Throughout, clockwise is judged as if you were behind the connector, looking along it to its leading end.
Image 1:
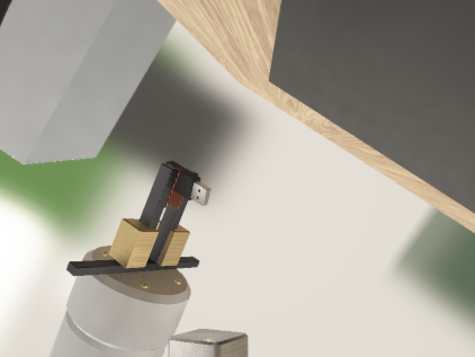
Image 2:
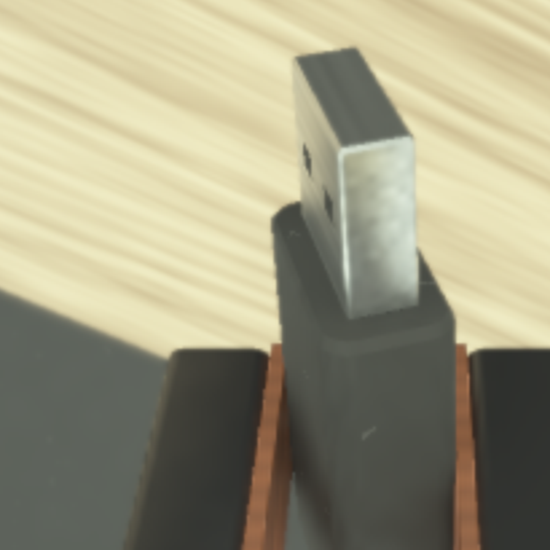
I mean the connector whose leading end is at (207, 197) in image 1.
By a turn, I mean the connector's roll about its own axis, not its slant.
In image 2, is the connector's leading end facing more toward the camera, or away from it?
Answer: Toward
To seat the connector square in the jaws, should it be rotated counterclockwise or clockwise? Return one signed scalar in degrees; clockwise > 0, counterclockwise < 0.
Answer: -17.1
